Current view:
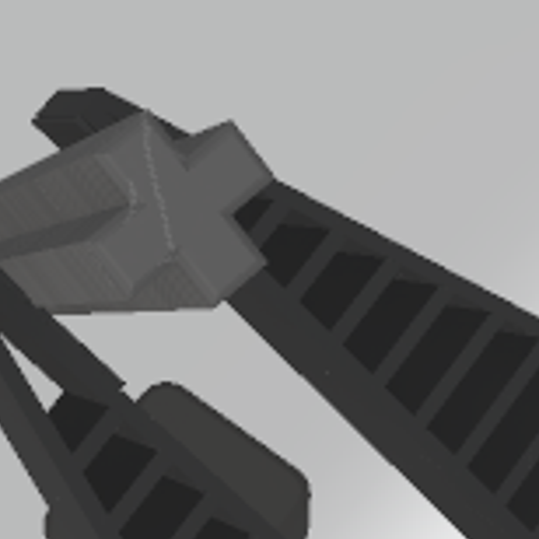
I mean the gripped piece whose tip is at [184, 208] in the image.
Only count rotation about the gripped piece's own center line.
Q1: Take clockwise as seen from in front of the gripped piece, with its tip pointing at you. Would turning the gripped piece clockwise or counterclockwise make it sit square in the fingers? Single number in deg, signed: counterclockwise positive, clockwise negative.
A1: 10.5

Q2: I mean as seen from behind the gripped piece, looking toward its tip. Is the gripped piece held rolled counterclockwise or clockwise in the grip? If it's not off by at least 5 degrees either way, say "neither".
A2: Counterclockwise

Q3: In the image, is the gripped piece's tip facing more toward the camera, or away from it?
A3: Toward
